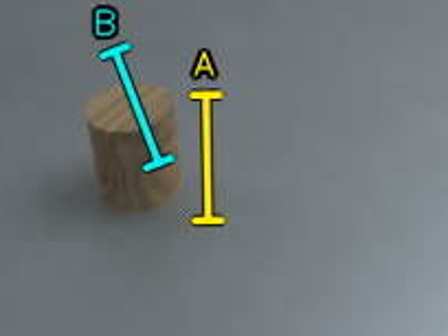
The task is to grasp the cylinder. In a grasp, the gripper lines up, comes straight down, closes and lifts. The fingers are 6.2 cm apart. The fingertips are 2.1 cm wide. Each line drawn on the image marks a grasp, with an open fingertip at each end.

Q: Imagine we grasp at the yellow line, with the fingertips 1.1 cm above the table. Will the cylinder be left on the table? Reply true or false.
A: true
